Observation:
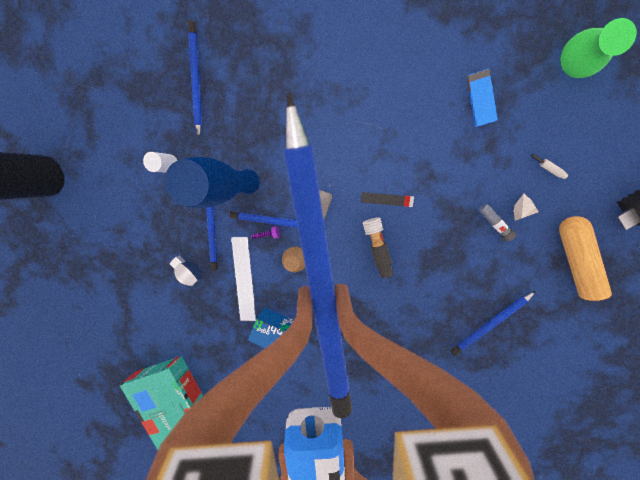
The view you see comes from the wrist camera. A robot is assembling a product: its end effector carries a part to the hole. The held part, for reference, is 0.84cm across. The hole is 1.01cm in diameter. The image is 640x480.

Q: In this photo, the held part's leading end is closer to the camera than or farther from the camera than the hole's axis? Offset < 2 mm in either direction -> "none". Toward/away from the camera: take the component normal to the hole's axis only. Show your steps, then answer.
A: Leading end at (342, 410), hole at (312, 426)
Gap along the axis ≈ 7.1 mm
Pushed straight in, it lands at (342, 422)
Its miss has a component of 0.9 px farther from the camera
Scale that way ≈ 2.27 px/mm
Offset = 0.9 / 2.27 = 0.4 mm
So: none

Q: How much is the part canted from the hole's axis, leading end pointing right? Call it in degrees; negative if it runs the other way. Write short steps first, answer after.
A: Leading end at (342, 410)
50 mm back along its center line: (325, 309)
If it were straight, that would be at (337, 309)
The difference has a component of 11.9 px left
At about 2.82 px/mm, that's 11.9 / 2.82 = 4.2 mm
Its back end leans asin(4.2 / 50) = 5° that way, so its leading end points right
So: 5

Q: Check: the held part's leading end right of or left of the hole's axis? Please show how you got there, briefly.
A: Leading end at (342, 410), hole at (312, 426)
Gap along the axis ≈ 7.1 mm
Pushed straight in, it lands at (342, 422)
Its miss has a component of 31.0 px right
Scale that way ≈ 2.36 px/mm
Offset = 31.0 / 2.36 = 13.1 mm
So: right

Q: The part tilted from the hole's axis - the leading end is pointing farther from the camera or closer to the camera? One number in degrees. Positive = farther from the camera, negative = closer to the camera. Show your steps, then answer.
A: If it were straight, the part would be seen about 38° from end-on
It's seen about 38° from end-on
Its back end leans 38 - 38 = 0°
So: 0

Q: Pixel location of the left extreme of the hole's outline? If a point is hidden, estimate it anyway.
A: (300, 427)

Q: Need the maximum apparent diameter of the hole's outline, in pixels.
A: 24 px

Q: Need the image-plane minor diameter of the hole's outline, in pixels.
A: 23 px

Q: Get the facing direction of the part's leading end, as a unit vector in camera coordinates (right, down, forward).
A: [0.15, 0.93, 0.35]

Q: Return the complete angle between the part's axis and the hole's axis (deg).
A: 5°
